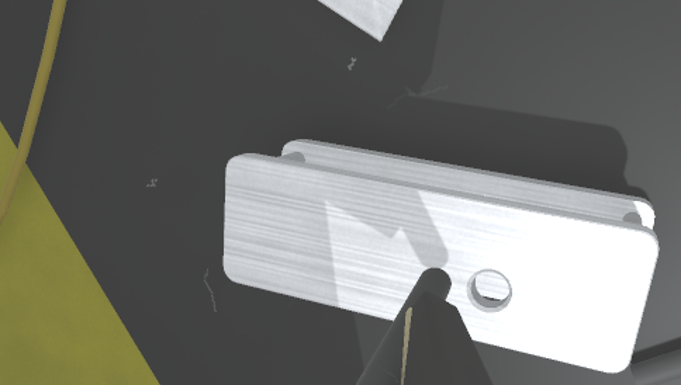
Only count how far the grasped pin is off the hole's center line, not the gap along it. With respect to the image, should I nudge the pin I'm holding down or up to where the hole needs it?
down
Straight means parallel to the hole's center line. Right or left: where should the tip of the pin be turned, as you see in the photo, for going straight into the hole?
right
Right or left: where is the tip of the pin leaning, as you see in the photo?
left
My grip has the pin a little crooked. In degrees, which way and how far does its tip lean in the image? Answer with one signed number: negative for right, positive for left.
5°
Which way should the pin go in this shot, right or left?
It should go right.
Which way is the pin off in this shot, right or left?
It's off to the left.
